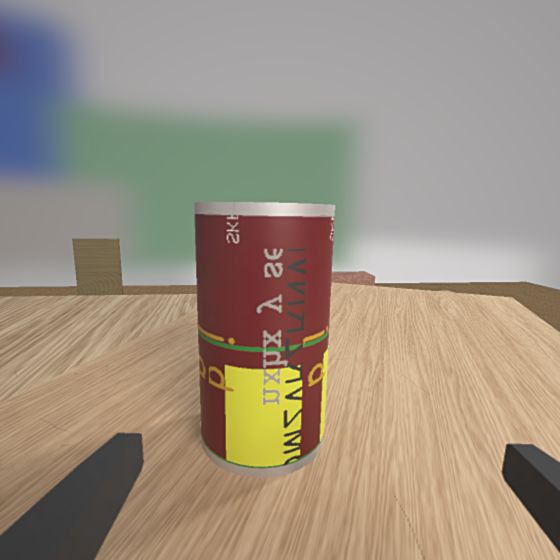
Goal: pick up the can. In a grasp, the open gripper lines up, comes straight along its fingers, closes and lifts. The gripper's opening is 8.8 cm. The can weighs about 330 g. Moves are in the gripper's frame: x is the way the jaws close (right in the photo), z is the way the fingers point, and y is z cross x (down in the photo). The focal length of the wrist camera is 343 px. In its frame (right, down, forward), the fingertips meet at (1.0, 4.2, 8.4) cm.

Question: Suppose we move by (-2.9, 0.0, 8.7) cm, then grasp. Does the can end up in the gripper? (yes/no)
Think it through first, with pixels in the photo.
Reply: Open fingertips: (157, 328) and (335, 332)
Their height above the table: 6.1 cm
Way in: clear.
The fingers overlap it by 2.6 cm from their tips.
Width at the pads: 6.3 cm
Once gripped, the pads press on it about 15° from head-on.
Weight: about 330 g
Center of mass: (264, 325)
The pads can hold that.
Answer: yes

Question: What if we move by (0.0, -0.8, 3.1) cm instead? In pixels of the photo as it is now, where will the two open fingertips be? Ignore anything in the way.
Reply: (180, 363) and (448, 369)
